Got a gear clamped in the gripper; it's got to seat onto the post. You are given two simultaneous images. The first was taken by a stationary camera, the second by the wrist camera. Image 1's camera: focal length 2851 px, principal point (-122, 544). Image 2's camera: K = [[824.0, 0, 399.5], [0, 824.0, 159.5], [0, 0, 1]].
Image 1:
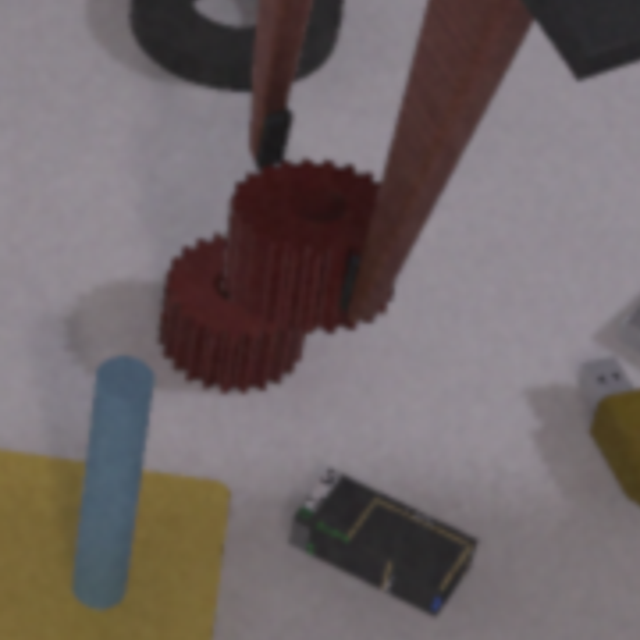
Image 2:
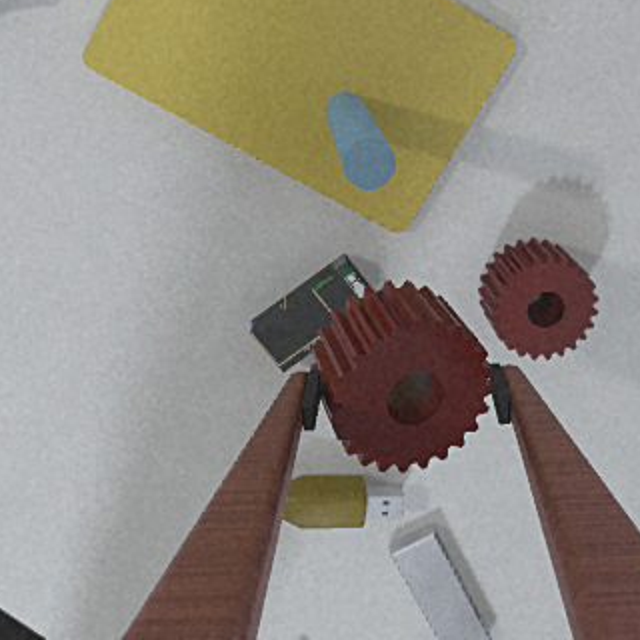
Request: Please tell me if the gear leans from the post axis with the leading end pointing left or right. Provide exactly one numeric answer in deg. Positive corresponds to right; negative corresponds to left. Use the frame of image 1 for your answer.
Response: 2
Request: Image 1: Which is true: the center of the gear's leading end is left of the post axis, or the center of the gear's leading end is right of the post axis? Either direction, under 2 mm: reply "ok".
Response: right
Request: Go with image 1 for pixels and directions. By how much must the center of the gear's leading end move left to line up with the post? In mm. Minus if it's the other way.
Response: 30.6
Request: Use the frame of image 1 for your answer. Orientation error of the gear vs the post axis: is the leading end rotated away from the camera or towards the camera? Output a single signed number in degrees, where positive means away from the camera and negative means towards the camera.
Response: -11
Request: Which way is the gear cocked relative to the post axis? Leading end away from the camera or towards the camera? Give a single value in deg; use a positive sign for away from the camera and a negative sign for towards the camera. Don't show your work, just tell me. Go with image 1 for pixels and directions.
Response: -11
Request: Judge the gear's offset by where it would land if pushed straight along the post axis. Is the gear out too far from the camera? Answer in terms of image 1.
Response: Yes
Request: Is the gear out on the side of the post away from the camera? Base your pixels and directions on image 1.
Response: Yes
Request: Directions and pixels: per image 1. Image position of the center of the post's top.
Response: (125, 377)
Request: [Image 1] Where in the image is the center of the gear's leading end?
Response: (307, 284)
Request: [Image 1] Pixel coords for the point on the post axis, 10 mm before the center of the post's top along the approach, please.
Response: (129, 340)
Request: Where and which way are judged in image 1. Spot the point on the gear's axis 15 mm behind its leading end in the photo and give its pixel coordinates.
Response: (316, 217)
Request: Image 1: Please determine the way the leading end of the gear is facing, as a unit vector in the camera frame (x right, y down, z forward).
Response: [-0.02, 0.77, 0.64]
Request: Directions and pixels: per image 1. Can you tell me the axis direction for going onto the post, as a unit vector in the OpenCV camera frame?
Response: [-0.02, 0.63, 0.78]
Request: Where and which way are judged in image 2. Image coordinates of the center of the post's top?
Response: (369, 164)
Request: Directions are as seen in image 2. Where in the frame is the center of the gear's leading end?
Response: (386, 351)
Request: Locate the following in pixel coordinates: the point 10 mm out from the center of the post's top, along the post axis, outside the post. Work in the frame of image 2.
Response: (375, 176)
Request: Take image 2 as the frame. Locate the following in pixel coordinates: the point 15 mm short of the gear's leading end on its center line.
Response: (411, 391)
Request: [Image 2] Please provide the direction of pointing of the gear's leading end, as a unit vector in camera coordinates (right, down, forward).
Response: [-0.32, -0.29, 0.90]
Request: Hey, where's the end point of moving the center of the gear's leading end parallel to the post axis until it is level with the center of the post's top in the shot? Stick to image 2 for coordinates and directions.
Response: (381, 333)
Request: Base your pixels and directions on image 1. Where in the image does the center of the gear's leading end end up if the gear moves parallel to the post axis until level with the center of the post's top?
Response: (301, 317)
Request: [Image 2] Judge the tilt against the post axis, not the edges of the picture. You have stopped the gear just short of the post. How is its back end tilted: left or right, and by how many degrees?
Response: Right, 9°
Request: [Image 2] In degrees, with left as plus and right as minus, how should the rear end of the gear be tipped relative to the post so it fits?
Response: +9°
